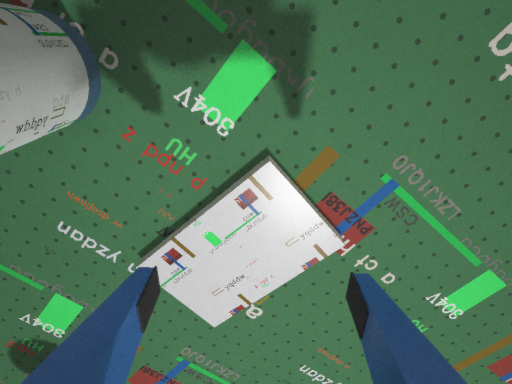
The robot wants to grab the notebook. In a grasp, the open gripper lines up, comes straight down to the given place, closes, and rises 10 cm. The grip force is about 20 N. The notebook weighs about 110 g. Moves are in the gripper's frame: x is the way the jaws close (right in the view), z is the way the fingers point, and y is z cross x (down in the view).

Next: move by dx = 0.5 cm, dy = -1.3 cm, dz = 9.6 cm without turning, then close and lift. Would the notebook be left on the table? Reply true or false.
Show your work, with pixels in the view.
Open fingertips: (207, 162) and (320, 165)
Their height above the table: 0.6 cm
Way in: clear.
The fingers overlap it by 0.5 cm from their tips.
They meet a corner or a slope.
That's too steep for friction to hold.
Answer: true
